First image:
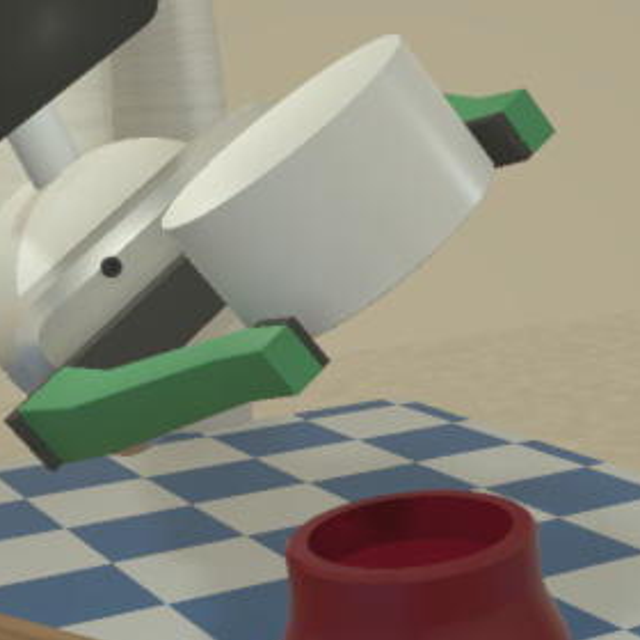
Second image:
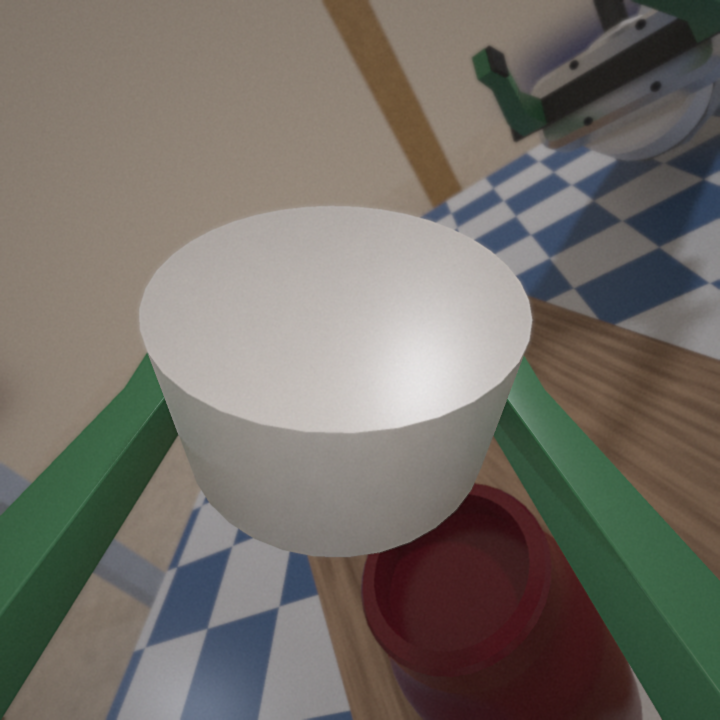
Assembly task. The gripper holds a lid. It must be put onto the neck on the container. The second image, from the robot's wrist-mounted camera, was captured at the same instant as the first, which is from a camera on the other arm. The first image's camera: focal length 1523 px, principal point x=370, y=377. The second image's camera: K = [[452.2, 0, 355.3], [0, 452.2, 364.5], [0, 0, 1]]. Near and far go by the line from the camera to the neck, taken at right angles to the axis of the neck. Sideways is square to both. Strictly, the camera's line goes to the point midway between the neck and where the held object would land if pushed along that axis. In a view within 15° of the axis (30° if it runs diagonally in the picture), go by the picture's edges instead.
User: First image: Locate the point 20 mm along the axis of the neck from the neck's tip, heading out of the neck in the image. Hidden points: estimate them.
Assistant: x=399, y=432
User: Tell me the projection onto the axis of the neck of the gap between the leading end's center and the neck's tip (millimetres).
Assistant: 55.4
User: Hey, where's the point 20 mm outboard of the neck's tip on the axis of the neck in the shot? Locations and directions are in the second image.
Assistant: x=413, y=516
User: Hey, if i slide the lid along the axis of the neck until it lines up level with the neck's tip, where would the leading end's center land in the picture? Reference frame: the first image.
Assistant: x=404, y=528
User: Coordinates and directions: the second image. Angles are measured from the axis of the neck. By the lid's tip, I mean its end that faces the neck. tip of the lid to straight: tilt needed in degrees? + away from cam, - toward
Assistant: -23°
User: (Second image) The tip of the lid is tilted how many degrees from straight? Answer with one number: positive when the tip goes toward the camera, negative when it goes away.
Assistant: -23°
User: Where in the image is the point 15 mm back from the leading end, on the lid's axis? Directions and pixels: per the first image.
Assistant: x=326, y=190
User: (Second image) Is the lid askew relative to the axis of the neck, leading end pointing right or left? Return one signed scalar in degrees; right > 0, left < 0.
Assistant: -23
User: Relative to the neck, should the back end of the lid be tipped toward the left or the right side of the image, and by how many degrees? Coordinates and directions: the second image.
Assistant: Toward the left side, 23 degrees
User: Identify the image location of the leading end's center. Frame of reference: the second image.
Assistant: x=338, y=414
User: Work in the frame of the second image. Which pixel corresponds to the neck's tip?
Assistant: x=446, y=562
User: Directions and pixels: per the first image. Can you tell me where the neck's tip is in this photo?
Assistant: x=409, y=529
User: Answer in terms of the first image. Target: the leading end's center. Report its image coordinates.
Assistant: x=374, y=252
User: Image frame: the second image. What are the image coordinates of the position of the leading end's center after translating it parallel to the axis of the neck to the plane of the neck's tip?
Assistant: x=448, y=566
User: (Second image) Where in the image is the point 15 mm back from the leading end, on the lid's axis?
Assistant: x=338, y=356
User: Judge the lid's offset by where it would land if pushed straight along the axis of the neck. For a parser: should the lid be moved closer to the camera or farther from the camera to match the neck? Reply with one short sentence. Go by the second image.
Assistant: It should be moved farther from the camera.
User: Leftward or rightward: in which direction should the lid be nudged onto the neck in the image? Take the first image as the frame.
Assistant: Rightward
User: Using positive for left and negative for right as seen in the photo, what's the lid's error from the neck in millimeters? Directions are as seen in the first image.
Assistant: +1.0 mm
